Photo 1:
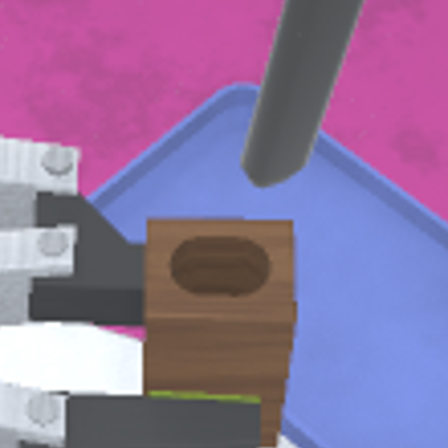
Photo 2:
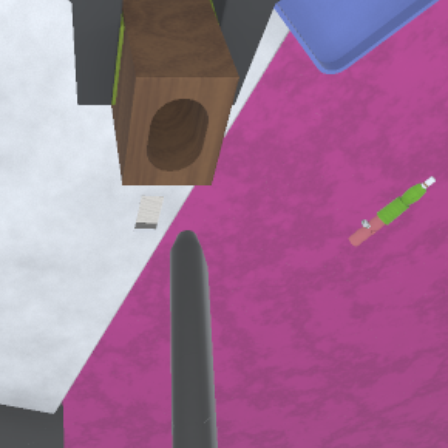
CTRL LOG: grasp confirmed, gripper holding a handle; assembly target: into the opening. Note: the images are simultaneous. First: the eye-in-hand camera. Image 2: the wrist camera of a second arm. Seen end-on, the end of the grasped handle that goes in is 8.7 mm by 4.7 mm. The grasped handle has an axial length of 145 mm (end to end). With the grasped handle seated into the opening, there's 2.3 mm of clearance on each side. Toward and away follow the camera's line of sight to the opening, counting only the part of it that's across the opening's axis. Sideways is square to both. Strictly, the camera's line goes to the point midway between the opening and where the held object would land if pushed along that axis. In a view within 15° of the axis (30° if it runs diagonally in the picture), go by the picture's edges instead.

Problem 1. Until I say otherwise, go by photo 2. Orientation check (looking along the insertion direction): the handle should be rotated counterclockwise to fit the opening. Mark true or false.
False
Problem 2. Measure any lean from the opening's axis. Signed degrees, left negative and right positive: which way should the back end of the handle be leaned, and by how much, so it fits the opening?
+7.5°
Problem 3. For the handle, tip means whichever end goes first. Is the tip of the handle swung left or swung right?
It's swung right.
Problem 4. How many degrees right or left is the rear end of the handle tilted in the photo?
7.5° left.
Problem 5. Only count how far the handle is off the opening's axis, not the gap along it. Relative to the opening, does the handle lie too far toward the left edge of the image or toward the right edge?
It lies too far toward the left edge.
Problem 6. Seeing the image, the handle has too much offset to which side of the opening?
The left
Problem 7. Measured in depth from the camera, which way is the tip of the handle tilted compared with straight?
Toward the camera
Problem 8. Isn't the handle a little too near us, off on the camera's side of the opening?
No
